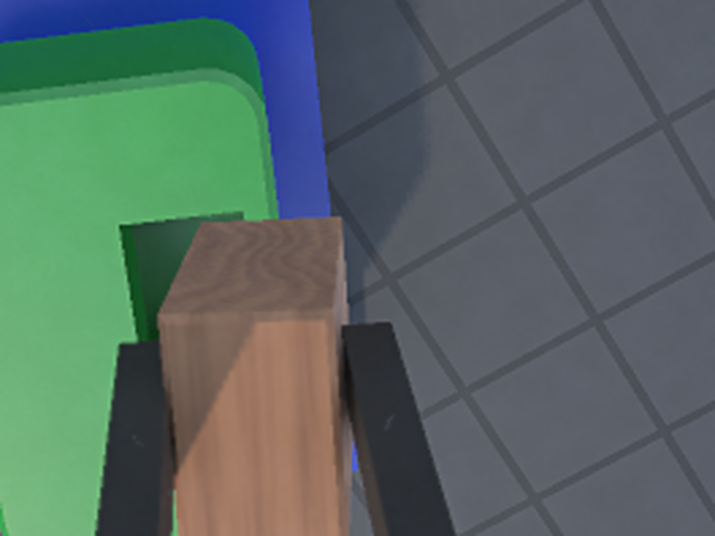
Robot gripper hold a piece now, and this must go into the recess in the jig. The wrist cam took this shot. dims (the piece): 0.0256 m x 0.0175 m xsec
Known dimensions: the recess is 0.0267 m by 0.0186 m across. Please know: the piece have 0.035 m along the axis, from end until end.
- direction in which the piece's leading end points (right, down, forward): [0.14, -0.20, 0.97]
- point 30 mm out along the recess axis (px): x=191, y=401
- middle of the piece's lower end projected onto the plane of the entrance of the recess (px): x=267, y=225

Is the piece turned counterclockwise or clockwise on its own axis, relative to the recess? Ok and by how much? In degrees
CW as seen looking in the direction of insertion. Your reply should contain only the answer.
2° clockwise

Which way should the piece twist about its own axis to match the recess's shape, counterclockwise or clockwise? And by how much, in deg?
2° counterclockwise
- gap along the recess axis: 30 mm
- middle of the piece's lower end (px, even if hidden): x=278, y=315
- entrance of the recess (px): x=192, y=299

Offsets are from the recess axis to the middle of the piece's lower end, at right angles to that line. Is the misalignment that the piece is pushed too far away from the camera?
No

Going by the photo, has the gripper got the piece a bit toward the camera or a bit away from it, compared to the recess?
A bit toward the camera, 11 mm.

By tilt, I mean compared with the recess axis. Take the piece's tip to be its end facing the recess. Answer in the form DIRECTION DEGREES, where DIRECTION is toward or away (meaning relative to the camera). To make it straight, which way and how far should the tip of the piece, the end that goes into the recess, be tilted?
toward 7

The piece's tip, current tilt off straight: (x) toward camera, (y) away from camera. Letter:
y
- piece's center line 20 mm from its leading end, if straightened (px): x=288, y=396
